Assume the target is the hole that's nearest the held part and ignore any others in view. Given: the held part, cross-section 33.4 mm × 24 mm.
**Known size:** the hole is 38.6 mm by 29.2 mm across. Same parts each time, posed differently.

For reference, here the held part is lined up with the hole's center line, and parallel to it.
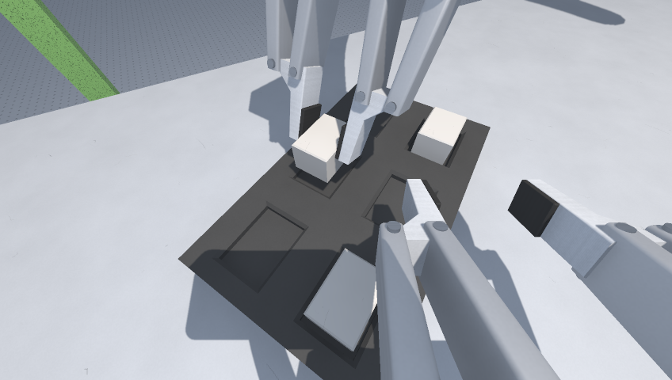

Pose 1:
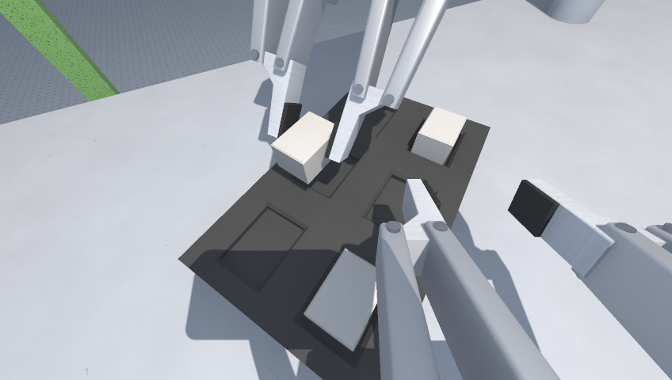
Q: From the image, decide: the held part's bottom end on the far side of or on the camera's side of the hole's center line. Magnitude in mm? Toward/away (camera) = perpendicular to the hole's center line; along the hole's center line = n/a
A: camera's side, 2.3 mm
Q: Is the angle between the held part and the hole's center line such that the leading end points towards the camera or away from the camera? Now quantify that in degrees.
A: away, 2°
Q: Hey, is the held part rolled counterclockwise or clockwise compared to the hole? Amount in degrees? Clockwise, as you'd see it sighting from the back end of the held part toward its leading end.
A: clockwise, 4°
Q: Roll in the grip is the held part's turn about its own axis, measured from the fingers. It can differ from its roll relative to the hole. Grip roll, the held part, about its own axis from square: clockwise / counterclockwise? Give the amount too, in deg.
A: clockwise, 11°
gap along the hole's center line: 12.0 mm

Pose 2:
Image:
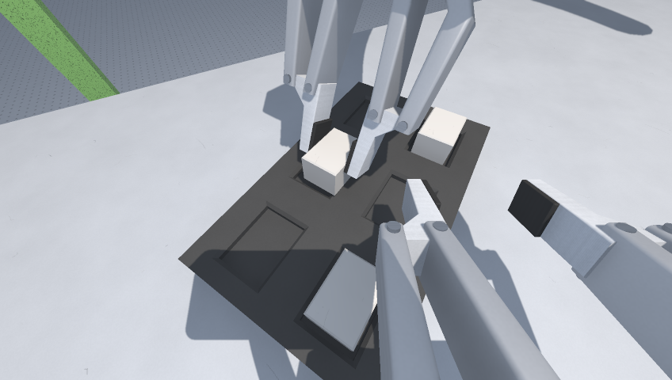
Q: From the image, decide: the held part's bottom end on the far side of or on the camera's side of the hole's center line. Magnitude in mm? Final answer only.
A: camera's side, 5.5 mm
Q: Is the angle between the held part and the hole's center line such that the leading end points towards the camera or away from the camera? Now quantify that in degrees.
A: towards, 2°
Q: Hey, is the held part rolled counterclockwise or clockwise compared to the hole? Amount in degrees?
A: clockwise, 2°
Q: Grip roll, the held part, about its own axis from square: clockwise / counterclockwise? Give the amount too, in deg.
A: 0°
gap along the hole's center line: 0.9 mm
